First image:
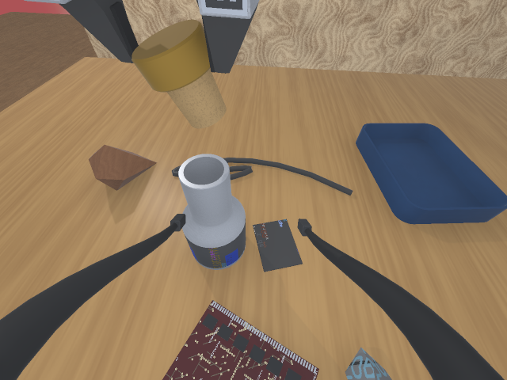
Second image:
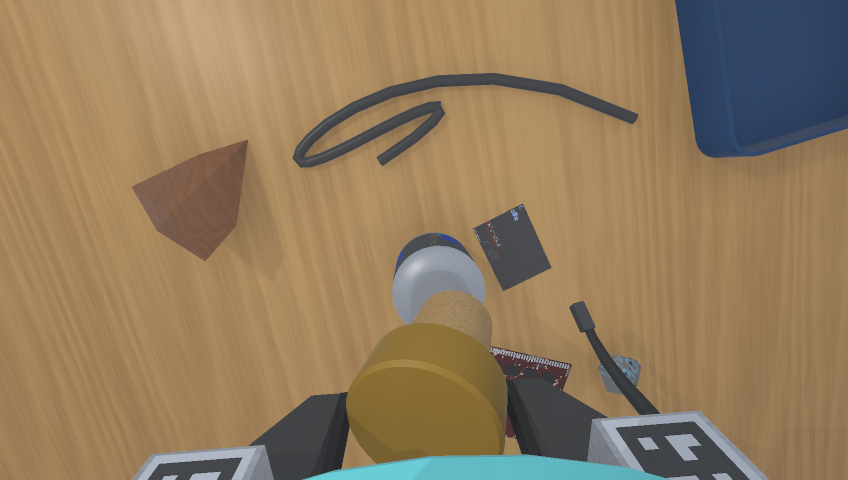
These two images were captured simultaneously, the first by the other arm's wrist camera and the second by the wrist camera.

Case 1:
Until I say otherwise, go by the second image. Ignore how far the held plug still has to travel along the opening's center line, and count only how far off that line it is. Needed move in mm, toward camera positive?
-18.5 mm

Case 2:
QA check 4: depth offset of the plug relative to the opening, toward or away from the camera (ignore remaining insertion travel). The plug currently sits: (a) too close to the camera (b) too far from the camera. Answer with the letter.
a

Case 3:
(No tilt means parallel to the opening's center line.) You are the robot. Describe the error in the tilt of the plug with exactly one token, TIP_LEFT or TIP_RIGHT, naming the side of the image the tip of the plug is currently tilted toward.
TIP_RIGHT

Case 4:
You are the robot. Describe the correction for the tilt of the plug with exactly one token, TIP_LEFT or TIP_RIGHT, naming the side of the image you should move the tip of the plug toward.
TIP_LEFT

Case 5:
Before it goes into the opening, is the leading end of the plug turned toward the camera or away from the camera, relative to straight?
toward

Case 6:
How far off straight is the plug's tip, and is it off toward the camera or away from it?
5°, toward the camera
